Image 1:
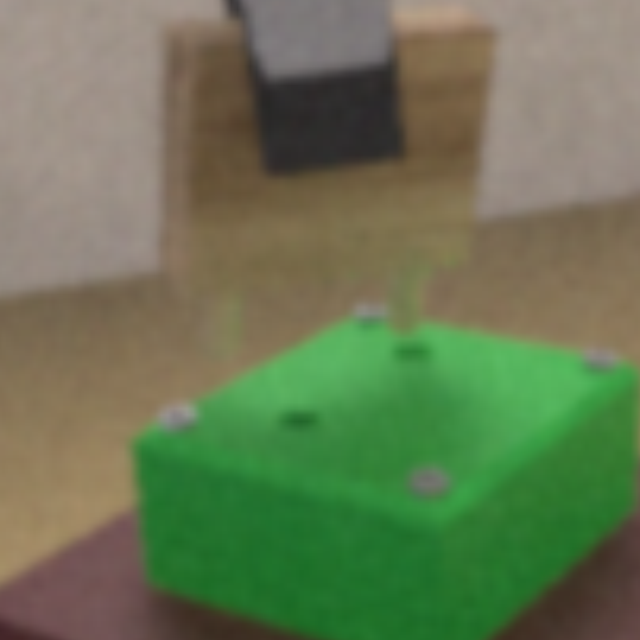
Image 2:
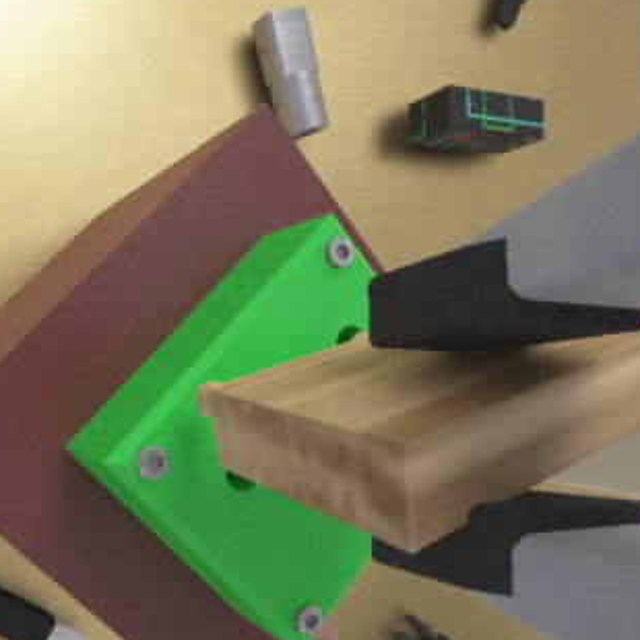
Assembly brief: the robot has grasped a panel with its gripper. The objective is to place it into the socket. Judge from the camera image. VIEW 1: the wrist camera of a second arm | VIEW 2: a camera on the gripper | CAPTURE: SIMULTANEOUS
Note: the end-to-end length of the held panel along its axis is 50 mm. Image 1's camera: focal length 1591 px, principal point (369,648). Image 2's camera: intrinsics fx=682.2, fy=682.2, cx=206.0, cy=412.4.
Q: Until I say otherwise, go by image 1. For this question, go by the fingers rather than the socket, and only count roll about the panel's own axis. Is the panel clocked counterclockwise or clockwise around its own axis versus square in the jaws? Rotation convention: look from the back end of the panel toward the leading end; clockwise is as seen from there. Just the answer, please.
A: Counterclockwise
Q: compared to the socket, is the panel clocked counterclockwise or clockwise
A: clockwise
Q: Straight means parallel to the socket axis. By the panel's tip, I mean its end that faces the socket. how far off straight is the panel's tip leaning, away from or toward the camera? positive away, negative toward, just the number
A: +5.9°
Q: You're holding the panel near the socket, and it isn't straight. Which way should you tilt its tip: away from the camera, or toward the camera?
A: toward
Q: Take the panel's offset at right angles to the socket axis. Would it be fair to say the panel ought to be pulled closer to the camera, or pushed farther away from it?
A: pulled
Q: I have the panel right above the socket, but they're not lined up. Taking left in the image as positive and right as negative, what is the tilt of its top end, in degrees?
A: -6.3°
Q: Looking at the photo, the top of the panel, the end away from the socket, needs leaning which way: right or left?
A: left
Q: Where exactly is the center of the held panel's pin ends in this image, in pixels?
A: (312,341)
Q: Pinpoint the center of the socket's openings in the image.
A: (357,383)
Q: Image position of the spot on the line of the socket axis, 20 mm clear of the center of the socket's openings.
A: (353,261)
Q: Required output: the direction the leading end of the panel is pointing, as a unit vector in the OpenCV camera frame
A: [-0.08, 0.80, 0.60]
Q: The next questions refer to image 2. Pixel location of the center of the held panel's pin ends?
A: (288,371)
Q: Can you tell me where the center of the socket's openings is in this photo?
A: (299,405)
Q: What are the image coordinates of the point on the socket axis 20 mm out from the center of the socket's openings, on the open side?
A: (370,412)
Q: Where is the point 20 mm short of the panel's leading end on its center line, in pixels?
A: (371,388)
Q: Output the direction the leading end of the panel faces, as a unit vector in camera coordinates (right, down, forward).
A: [-0.52, -0.18, 0.84]
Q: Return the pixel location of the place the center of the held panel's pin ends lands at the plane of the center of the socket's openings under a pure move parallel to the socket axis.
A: (272,371)
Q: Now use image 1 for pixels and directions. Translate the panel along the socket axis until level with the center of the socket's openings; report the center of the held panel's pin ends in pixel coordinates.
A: (313,373)
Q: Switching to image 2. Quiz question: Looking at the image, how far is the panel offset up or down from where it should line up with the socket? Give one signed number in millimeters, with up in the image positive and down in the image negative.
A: +6.0 mm
